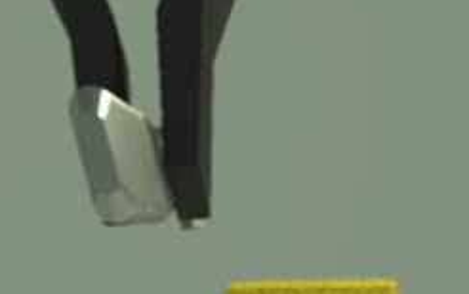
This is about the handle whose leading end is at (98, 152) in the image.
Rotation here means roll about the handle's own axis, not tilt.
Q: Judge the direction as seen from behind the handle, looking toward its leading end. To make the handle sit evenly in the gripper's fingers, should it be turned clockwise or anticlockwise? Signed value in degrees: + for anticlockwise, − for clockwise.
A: 10.3
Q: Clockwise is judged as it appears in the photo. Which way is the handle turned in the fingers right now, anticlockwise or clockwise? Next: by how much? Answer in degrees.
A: Anticlockwise, 10.3 degrees
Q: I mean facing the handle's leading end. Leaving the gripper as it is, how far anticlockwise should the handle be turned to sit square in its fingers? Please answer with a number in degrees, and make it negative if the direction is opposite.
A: -10.3
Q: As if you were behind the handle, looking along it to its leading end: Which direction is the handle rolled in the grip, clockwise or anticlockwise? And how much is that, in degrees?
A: Clockwise, 10.3 degrees
